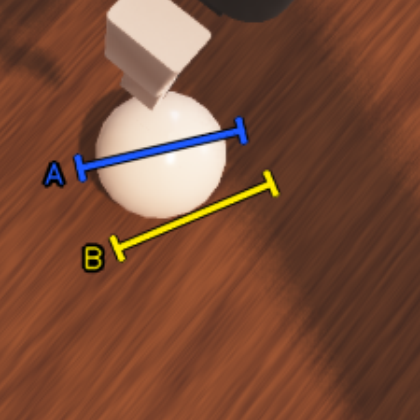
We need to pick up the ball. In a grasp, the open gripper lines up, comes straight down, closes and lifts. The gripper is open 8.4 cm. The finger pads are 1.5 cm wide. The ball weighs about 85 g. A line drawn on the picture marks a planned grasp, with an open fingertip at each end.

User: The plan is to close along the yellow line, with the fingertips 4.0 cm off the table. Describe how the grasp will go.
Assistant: A finger catches its edge, and pushes it aside.
